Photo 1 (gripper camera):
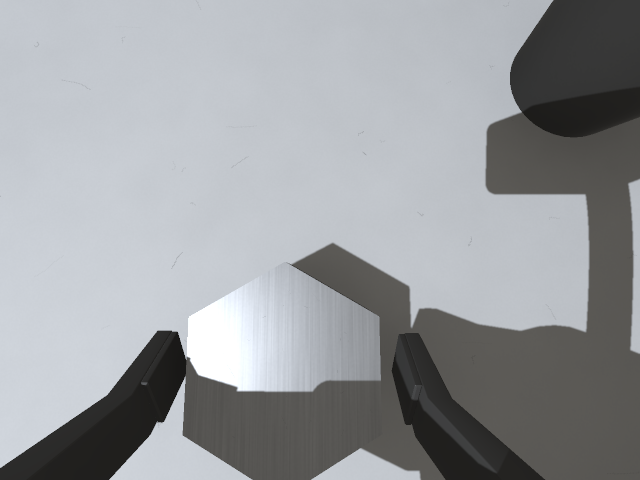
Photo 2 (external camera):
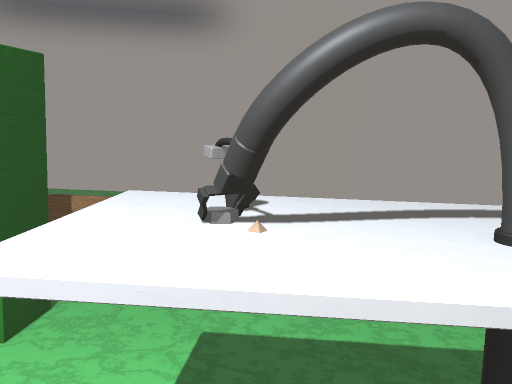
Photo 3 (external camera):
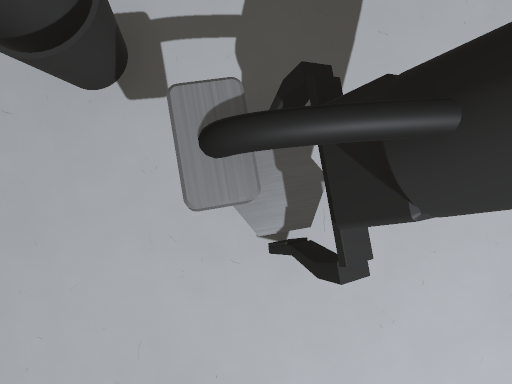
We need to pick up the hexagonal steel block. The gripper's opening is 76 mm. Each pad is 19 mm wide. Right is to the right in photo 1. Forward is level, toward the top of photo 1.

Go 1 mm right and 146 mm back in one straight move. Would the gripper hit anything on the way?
No
